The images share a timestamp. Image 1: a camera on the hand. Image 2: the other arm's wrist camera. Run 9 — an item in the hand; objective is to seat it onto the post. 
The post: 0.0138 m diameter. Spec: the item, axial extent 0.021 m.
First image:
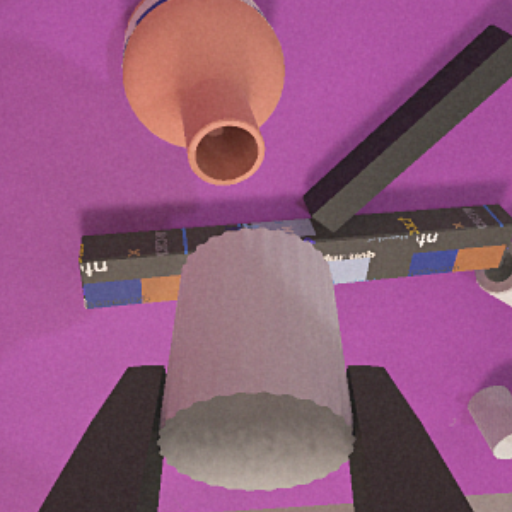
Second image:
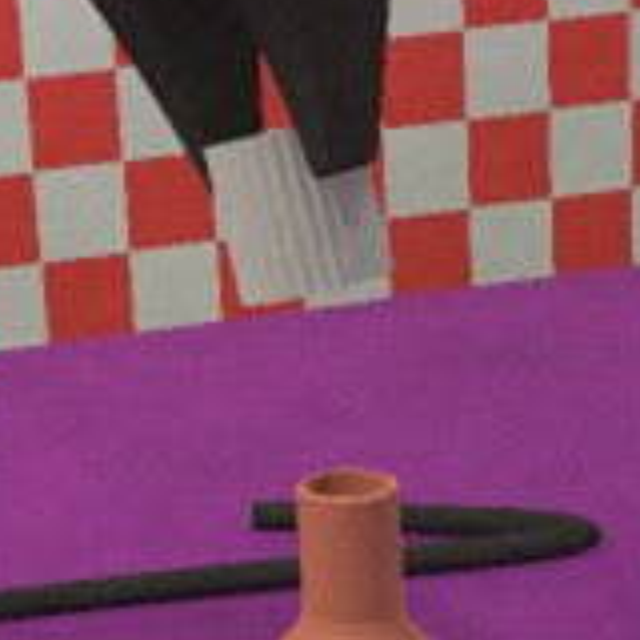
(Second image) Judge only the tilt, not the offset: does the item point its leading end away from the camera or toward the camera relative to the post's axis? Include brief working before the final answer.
If it were straight, the item would be seen about 78° from end-on
It's seen about 84° from end-on
Its back end leans 84 - 78 = 6° away from the camera, so its leading end points toward the camera
Final answer: toward
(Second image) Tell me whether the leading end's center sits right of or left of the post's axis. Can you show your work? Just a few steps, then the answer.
Leading end at (317, 285), post at (347, 484)
Gap along the axis ≈ 28.4 mm
Pushed straight on, it lands at (327, 488)
Its miss has a component of 19.7 px left
Scale that way ≈ 7.42 px/mm
Offset = 19.7 / 7.42 = 2.7 mm
Final answer: left
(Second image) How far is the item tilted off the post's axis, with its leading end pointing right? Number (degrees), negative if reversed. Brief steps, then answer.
Leading end at (317, 285)
20 mm back along its center line: (281, 140)
If it were straight, that would be at (309, 136)
The difference has a component of 27.9 px left
At about 7.7 px/mm, that's 27.9 / 7.7 = 3.6 mm
Its back end leans asin(3.6 / 20) = 10° that way, so its leading end points right
Final answer: 10
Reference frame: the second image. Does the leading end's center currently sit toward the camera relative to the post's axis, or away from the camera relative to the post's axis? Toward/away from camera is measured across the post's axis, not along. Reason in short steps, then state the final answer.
The second image: leading end at (317, 285), post at (347, 484)
The first image: leading end at (256, 282), post at (227, 153)
Let g be the gap along the axis, d the offset away from the second image's camera, and s the offset to the right in the second image
s ≈ -2.6 mm
In the second image it looks 26.5 mm out along the axis: 0.95 g + 0.32 d = 26.5
In the first image it looks 17.8 mm out along the axis: 0.53 g - 0.63 d - 0.57 s = 17.8
Solving: g = 28.5 mm, d = -1.9 mm
Final answer: toward
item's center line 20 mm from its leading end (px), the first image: (256, 432)
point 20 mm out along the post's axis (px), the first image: (246, 224)
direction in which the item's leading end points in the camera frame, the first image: [0.00, -0.57, 0.82]
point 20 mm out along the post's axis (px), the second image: (340, 343)
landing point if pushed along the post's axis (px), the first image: (226, 168)
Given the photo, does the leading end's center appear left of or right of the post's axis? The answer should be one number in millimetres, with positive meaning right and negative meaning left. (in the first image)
-0.8
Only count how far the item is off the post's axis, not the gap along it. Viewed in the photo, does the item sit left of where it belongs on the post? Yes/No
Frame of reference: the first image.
Yes
